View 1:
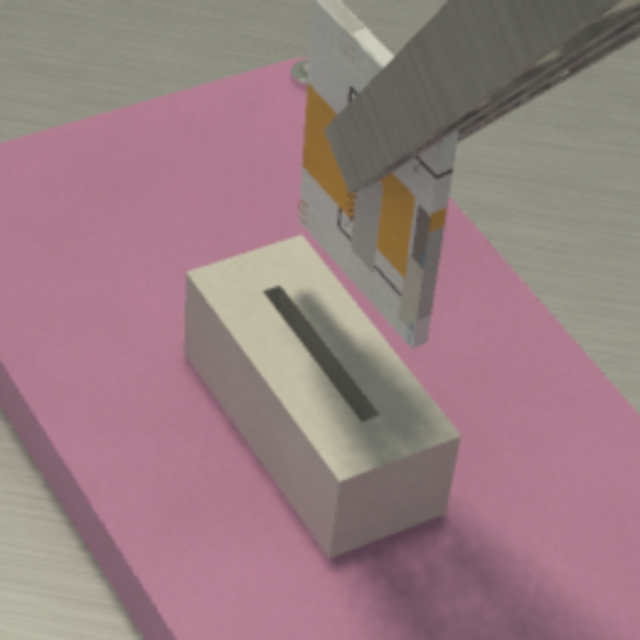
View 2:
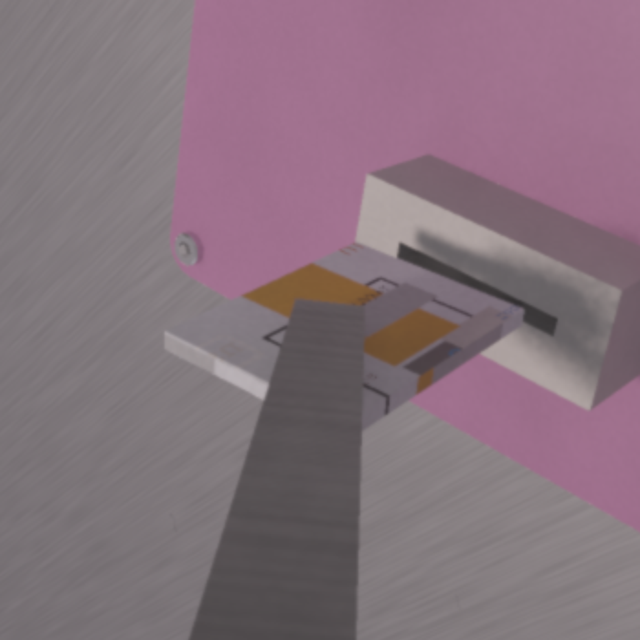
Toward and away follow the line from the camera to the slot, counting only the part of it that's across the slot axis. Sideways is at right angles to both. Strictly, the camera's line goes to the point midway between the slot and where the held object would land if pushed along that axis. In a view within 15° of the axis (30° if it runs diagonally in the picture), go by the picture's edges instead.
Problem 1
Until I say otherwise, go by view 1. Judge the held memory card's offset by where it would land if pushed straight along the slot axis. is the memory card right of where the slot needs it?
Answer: yes
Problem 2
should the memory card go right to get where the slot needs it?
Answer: no
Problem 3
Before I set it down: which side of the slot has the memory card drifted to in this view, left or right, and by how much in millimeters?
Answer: Right, 3.9 millimeters
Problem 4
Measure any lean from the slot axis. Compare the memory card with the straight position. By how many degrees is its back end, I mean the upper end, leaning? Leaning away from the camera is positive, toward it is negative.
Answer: -2.5°
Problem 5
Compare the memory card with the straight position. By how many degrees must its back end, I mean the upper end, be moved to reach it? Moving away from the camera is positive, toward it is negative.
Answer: +2.5°
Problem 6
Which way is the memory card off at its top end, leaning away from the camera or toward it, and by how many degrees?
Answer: Toward the camera, 2.5°
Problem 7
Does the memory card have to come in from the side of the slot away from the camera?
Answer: Yes
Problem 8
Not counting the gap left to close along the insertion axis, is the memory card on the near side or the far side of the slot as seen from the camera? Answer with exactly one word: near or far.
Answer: far
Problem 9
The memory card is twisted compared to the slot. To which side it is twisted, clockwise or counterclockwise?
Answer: Counterclockwise
